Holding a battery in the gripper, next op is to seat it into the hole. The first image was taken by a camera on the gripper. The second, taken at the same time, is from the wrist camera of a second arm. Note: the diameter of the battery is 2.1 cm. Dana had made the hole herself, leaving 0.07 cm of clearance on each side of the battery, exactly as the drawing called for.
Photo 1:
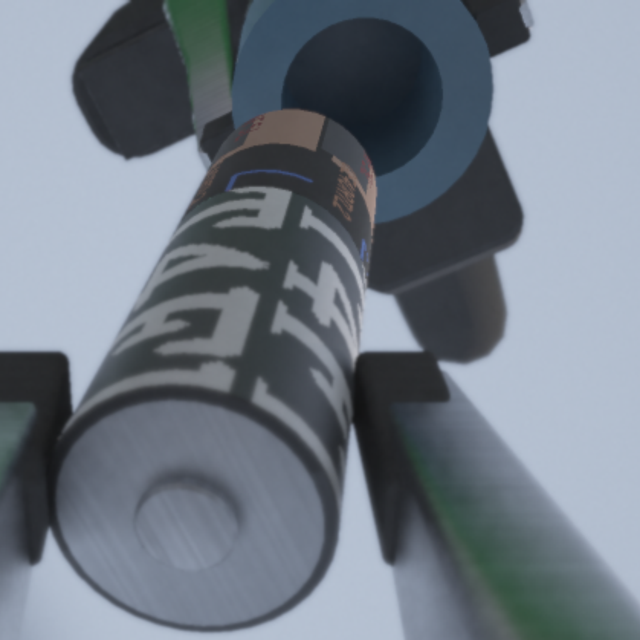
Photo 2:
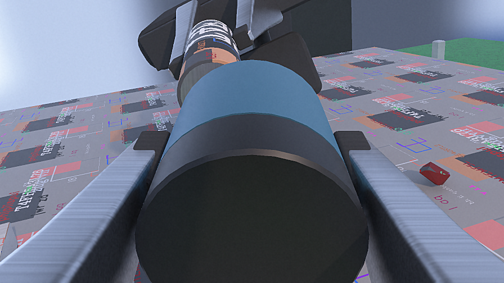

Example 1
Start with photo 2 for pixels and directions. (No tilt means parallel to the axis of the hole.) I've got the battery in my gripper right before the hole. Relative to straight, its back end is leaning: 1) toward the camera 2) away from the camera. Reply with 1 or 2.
2
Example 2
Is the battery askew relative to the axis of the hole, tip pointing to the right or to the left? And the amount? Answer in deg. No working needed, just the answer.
right, 5°
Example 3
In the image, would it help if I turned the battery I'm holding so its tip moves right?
No
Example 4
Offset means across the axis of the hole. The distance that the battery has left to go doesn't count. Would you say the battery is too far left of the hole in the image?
Yes
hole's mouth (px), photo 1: [361, 101]
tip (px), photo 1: [291, 192]
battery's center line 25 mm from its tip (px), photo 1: [267, 269]
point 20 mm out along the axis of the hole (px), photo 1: [371, 141]
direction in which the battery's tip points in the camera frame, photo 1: [0.16, -0.48, 0.86]
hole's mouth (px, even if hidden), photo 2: [252, 131]
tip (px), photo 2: [213, 94]
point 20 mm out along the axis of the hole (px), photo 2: [252, 100]
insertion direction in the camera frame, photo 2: [0.00, 0.47, -0.88]
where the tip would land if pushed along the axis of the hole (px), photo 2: [205, 126]
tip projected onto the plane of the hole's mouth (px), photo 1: [291, 144]
